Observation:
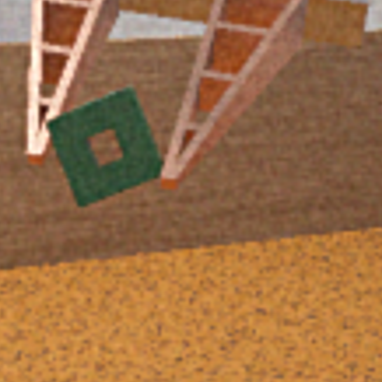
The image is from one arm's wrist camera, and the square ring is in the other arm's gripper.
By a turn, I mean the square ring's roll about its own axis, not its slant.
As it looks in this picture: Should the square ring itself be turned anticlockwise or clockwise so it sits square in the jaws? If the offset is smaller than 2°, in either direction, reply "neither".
clockwise
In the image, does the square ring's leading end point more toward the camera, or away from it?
toward
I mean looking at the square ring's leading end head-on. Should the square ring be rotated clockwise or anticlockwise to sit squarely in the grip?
clockwise
